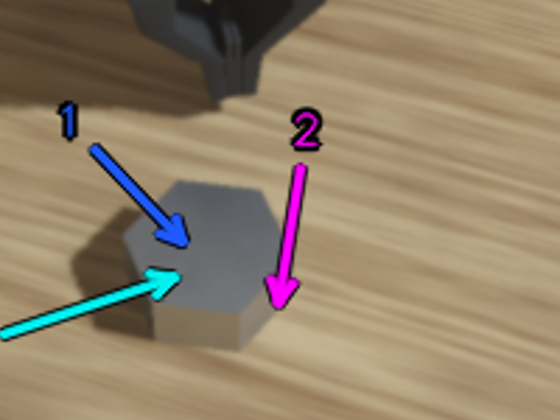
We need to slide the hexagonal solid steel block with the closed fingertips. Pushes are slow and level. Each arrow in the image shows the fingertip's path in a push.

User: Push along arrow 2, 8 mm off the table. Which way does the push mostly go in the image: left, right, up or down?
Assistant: down

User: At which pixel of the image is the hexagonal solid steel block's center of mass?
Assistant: [208, 265]

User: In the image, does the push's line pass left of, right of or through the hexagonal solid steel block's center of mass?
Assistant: Right of it

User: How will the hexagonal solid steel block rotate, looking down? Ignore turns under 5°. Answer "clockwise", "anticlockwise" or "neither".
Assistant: clockwise
